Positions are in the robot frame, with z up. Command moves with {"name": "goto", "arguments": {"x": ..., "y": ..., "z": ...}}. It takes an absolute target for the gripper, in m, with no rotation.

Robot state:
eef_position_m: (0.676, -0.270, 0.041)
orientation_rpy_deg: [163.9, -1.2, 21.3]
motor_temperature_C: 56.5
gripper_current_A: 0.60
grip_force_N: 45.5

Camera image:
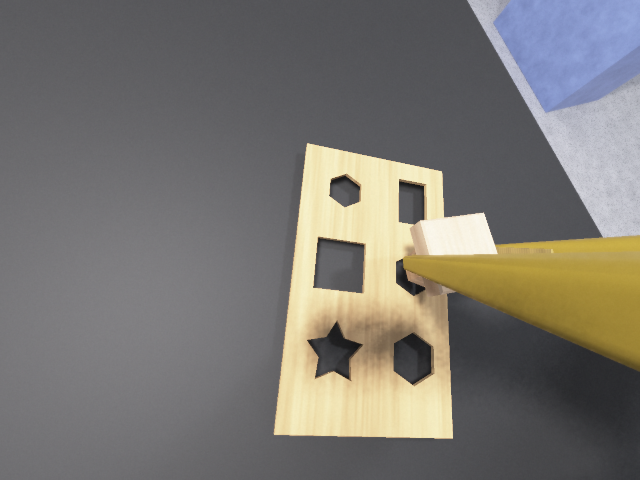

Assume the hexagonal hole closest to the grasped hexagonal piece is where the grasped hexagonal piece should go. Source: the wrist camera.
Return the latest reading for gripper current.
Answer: 0.60 A
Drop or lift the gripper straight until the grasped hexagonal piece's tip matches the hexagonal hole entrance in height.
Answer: {"name": "goto", "arguments": {"x": 0.676, "y": -0.270, "z": 0.035}}
